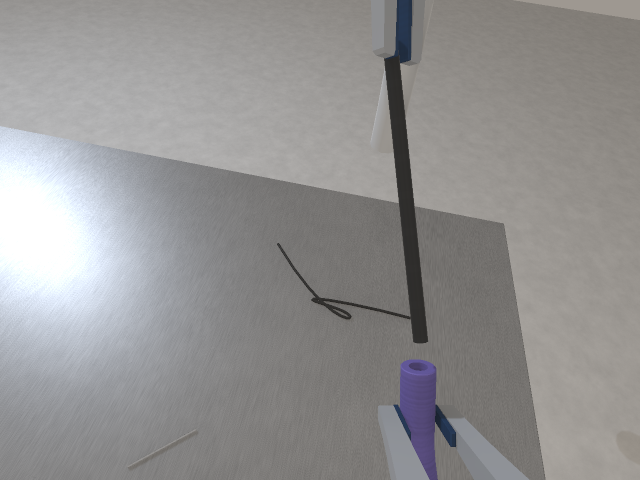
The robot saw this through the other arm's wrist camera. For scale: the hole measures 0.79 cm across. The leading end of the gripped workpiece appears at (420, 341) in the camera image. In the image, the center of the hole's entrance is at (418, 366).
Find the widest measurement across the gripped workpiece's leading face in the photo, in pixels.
15 px
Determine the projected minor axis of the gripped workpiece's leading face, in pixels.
4 px
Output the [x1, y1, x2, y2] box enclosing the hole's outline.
[408, 362, 428, 370]
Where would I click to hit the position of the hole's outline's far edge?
(418, 362)
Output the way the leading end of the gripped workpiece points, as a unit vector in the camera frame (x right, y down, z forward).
[0.11, 0.99, 0.02]
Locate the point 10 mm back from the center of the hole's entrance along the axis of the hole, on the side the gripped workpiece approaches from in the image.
(418, 343)
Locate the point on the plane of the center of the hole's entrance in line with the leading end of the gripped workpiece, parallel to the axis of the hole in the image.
(420, 366)
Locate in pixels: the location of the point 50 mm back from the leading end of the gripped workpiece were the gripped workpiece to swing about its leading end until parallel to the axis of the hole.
(423, 221)
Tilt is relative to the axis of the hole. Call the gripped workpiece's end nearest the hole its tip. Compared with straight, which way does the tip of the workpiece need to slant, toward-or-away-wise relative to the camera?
Away from the camera
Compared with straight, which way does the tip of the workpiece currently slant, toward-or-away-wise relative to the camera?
Toward the camera
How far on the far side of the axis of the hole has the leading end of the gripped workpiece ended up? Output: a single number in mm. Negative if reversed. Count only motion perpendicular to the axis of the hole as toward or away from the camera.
0
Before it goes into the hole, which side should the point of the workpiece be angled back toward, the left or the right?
It should be angled back toward the left.
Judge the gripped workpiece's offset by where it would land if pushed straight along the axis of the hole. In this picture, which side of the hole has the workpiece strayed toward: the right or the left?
It has strayed toward the right.
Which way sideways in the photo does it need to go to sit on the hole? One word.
left
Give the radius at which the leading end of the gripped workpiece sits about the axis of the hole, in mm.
1 mm
